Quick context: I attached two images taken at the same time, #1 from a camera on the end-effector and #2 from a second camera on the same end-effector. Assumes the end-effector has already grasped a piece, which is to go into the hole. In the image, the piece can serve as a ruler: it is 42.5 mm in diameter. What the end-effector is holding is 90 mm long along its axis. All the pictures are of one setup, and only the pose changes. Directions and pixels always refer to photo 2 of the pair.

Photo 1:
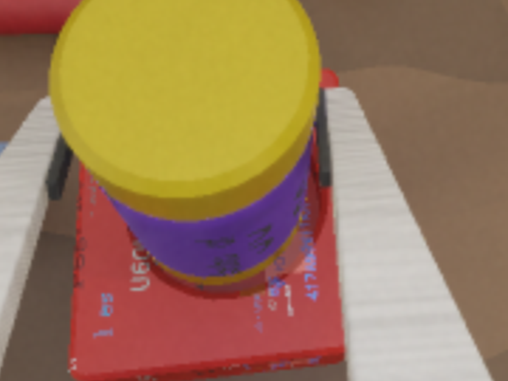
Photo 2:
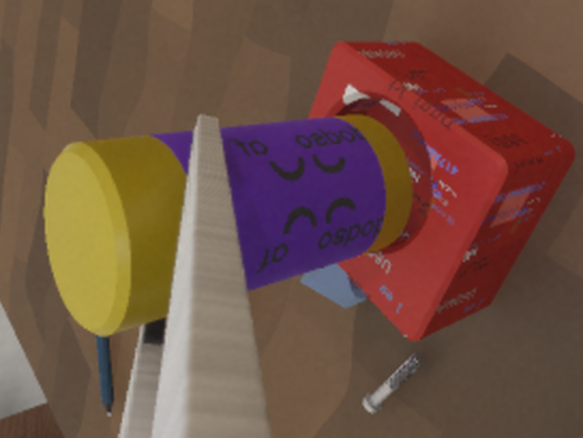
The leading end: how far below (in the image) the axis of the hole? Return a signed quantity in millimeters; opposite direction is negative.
2.4
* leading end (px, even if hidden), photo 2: (363, 181)
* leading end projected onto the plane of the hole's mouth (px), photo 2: (369, 180)
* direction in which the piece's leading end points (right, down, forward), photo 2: [0.73, -0.08, 0.68]

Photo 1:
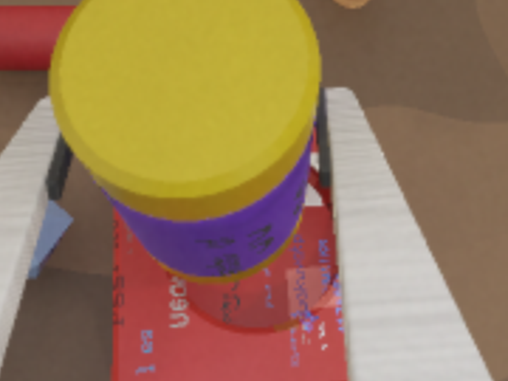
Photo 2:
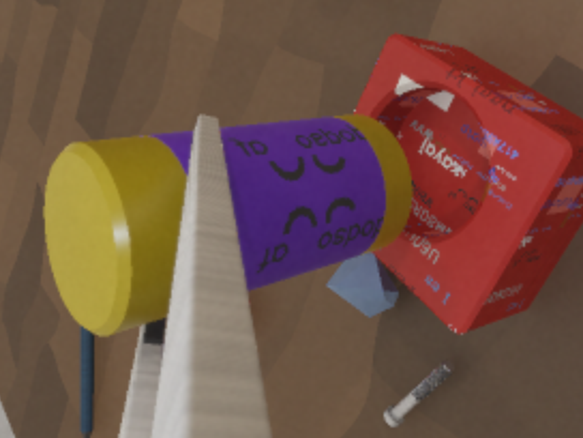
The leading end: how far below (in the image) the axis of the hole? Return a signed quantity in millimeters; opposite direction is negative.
5.5
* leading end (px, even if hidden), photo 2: (363, 181)
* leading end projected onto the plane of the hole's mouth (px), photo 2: (391, 180)
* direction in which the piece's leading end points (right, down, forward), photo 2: [0.72, -0.08, 0.68]

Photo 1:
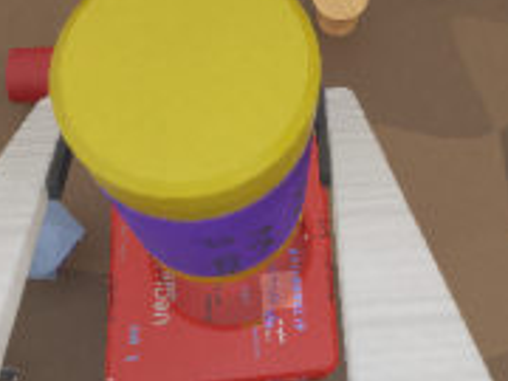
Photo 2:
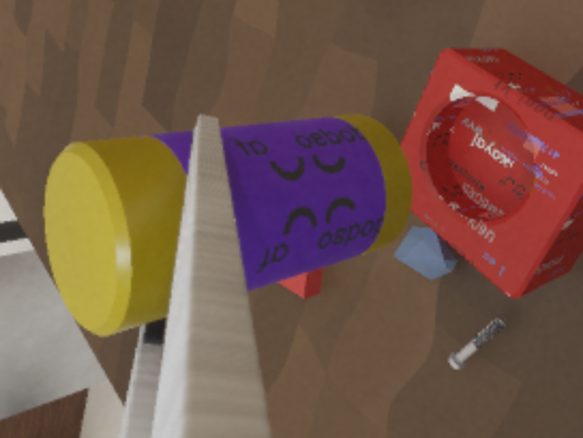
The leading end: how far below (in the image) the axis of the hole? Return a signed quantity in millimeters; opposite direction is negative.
0.0
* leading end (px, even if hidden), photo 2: (363, 181)
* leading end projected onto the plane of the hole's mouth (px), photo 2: (473, 158)
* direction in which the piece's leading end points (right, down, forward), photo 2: [0.72, -0.08, 0.68]

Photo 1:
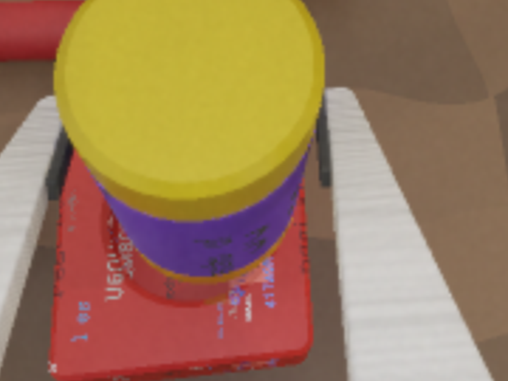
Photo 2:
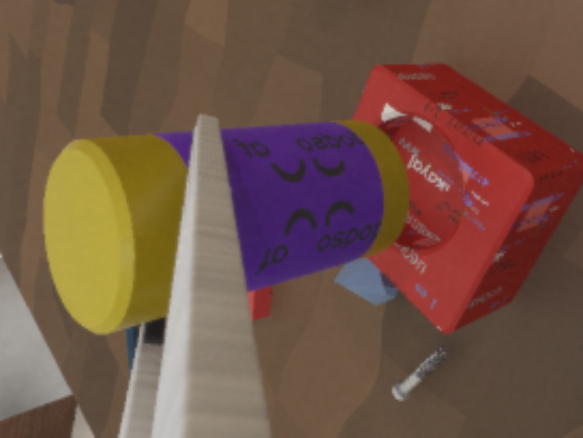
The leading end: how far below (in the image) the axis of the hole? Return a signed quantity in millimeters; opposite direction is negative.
-2.0
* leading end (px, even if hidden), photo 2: (360, 187)
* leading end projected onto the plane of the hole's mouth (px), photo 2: (417, 174)
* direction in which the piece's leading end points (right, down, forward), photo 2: [0.71, -0.05, 0.70]
